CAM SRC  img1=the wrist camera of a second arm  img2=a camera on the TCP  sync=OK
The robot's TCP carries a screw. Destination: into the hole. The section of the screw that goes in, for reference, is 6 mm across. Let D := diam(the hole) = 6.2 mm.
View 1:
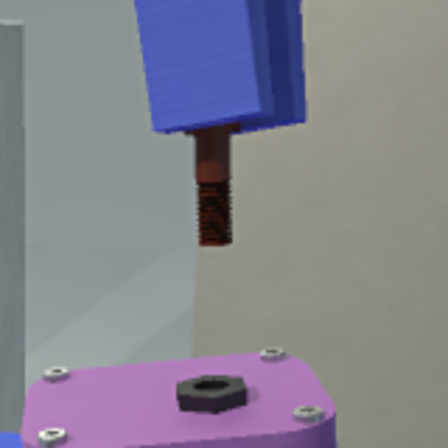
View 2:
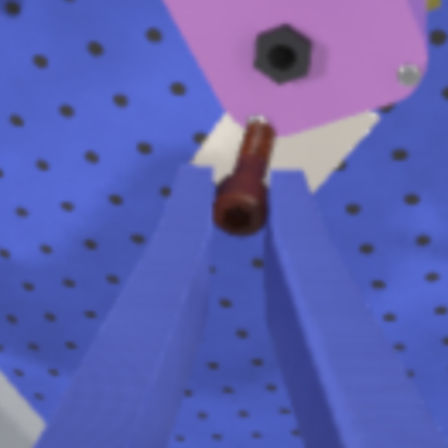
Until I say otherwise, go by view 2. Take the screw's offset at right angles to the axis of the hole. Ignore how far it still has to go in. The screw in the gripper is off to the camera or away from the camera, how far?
Away from the camera, 2 mm.
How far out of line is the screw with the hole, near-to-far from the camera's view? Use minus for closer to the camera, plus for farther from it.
+2 mm
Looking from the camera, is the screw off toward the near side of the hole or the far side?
Far side
